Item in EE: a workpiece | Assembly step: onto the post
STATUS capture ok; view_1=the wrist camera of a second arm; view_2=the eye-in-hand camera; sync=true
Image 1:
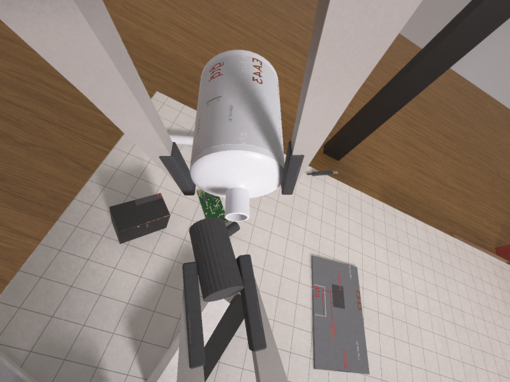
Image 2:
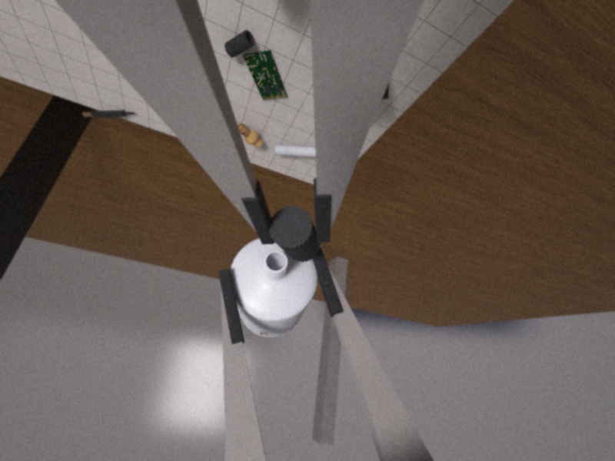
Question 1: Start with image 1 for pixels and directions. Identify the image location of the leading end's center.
(207, 226)
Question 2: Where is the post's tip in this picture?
(237, 217)
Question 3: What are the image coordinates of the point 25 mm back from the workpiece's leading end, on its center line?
(221, 283)
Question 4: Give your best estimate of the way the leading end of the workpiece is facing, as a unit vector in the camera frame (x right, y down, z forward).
[-0.32, -0.80, 0.51]
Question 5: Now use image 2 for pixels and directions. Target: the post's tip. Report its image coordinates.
(275, 261)
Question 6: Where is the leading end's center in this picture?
(302, 244)
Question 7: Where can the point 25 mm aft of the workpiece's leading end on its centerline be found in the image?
(292, 229)
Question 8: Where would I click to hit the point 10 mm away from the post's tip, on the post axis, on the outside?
(276, 252)
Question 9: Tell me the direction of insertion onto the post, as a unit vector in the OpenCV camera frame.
[-0.13, 0.44, 0.89]
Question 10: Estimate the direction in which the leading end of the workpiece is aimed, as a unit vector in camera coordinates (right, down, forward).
[0.14, 0.27, 0.95]
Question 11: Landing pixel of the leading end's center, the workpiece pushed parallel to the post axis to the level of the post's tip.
(302, 247)
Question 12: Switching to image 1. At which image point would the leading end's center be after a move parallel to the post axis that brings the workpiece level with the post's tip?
(207, 220)
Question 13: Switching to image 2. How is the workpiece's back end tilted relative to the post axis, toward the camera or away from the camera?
Toward
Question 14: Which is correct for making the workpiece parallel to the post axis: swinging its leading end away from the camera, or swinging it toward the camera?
Toward
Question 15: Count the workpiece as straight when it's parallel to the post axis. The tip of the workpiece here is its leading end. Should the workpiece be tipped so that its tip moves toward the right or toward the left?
Its tip should move toward the left.
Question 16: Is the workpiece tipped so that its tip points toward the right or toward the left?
Its tip points toward the right.
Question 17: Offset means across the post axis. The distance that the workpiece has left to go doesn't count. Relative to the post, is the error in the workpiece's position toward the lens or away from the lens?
Away from the lens
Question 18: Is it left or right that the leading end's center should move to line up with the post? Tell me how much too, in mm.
Left, 10.3 mm
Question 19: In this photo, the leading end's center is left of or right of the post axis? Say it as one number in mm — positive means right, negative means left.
10.3
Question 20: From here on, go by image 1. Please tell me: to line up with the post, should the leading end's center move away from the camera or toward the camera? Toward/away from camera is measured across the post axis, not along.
Toward
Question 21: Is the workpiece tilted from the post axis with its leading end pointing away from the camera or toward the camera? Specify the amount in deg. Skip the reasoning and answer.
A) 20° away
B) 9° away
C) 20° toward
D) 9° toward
B
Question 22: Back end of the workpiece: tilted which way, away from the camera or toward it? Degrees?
Toward the camera, 9°
